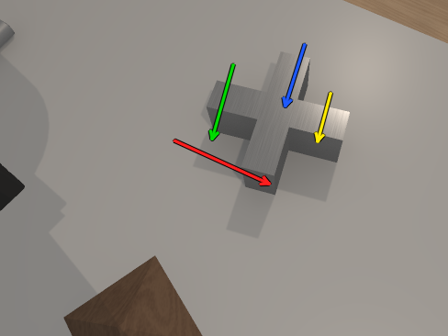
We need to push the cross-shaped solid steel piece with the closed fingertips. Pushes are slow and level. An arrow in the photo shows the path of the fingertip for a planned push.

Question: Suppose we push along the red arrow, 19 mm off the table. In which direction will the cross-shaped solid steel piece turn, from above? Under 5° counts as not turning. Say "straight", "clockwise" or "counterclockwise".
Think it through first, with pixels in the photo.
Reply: The push goes from (174, 140) to (268, 183).
In the photo, it goes mostly right.
The center of mass is at (278, 122).
The push's line passes below the center of mass.
Pushing right, below the center of mass, turns it counterclockwise.
Answer: counterclockwise
